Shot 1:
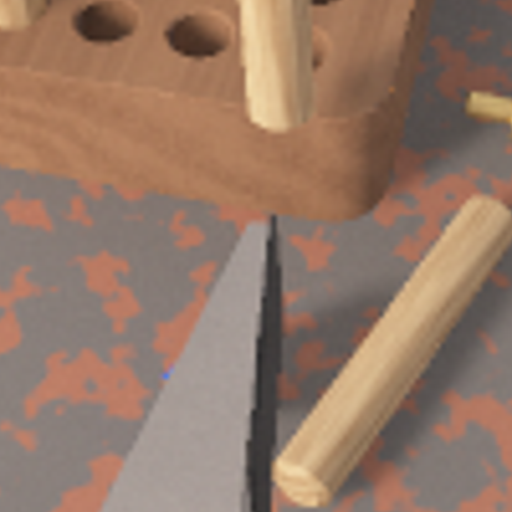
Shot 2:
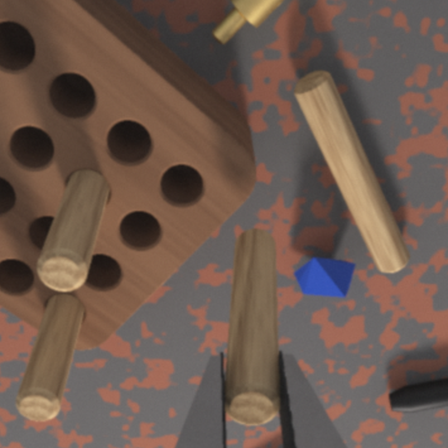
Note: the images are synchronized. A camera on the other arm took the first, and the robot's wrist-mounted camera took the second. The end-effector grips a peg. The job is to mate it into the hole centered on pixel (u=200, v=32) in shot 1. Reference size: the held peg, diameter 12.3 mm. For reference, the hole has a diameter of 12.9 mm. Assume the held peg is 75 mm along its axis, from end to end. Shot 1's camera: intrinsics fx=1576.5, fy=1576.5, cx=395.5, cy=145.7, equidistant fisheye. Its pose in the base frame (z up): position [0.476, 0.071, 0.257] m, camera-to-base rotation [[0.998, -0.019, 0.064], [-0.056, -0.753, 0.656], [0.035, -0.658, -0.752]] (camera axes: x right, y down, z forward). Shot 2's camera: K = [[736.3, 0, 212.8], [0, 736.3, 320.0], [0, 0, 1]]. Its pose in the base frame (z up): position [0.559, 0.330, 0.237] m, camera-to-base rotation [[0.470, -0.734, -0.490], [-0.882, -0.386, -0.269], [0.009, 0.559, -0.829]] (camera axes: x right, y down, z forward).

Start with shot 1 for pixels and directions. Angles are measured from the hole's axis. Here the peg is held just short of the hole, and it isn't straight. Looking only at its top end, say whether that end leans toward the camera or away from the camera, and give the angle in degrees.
Away from the camera, 4°

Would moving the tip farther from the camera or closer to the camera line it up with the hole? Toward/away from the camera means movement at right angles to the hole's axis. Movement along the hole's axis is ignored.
farther

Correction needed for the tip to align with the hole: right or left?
left

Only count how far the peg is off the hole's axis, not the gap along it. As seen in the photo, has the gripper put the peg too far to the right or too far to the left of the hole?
It has put it too far to the right.

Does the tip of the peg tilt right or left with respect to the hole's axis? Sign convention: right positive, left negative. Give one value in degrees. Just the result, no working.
1
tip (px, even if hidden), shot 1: (281, 112)
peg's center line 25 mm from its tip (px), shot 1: (275, 10)
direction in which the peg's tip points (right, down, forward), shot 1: [0.00, 0.70, 0.71]
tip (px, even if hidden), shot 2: (255, 244)
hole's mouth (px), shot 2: (139, 230)
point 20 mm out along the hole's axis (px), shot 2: (134, 262)
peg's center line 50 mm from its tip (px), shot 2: (253, 341)
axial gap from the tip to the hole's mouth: 9.5 mm
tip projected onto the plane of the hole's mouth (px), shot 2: (253, 230)
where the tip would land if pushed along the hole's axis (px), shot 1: (282, 146)

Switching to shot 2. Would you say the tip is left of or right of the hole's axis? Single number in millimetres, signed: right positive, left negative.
35.2

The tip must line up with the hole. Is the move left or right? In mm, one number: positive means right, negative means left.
-35.2
